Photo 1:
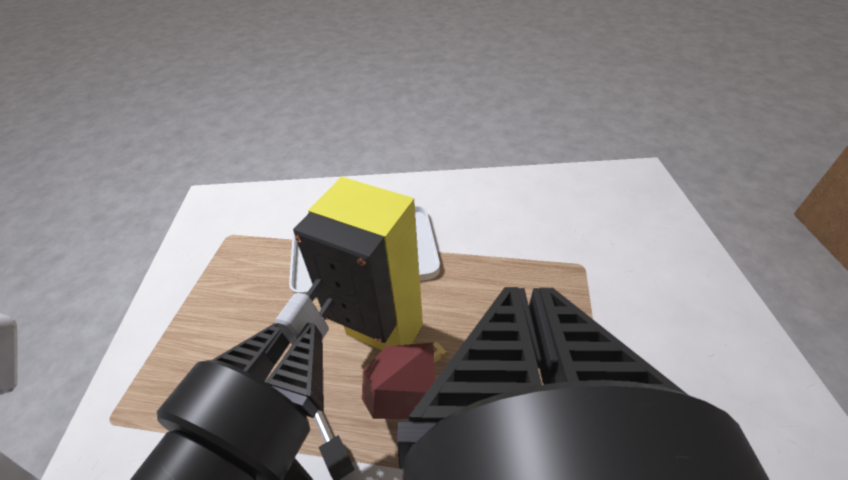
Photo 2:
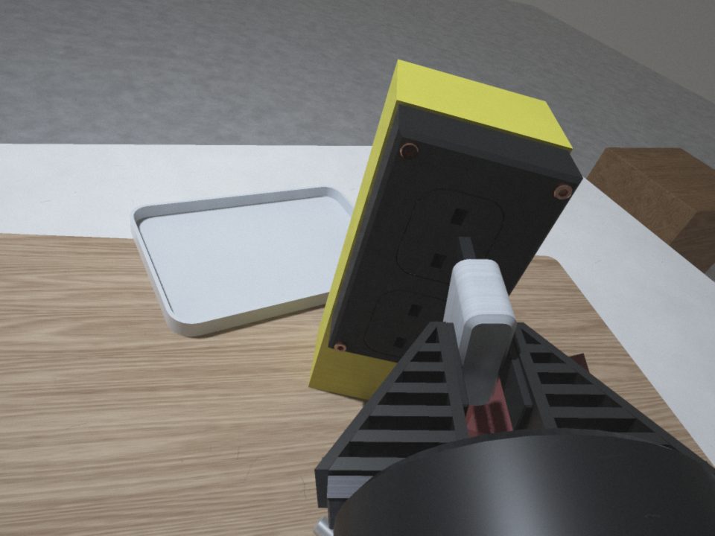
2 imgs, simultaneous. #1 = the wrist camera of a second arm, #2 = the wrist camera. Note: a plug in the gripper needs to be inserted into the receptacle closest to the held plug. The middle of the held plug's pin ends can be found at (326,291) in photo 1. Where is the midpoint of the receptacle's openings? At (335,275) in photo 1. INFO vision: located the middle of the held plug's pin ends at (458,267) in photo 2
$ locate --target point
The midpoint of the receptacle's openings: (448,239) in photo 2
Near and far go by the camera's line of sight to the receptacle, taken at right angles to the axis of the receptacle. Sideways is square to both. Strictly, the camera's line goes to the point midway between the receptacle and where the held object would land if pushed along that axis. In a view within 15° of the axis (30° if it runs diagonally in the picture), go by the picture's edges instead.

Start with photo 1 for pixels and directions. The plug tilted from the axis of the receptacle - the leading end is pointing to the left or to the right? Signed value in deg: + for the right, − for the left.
-3.6

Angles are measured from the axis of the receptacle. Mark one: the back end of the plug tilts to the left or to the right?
right

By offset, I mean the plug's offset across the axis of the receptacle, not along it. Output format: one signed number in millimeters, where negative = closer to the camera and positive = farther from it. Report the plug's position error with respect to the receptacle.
-1.5

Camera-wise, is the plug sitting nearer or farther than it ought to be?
nearer

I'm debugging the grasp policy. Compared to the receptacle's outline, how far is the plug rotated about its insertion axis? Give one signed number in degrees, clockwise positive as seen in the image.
-13.4°

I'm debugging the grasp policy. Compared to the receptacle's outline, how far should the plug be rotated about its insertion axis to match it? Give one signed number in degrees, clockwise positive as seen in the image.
13.4°

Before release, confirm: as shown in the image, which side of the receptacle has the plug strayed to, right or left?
Right

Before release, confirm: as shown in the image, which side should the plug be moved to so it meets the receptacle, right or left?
Left
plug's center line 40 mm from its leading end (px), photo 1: (297,334)
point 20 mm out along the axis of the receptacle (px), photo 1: (320,294)
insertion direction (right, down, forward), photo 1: [0.44, -0.66, 0.61]
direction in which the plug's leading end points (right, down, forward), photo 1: [0.38, -0.68, 0.63]
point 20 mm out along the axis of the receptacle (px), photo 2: (452,273)
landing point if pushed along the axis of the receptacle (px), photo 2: (454,241)
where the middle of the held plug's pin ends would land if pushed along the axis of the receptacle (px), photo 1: (338,276)

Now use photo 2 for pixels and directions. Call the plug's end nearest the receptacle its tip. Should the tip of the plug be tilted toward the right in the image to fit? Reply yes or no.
yes

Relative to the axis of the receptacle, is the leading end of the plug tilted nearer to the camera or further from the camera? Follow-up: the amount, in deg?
nearer, 2.1°
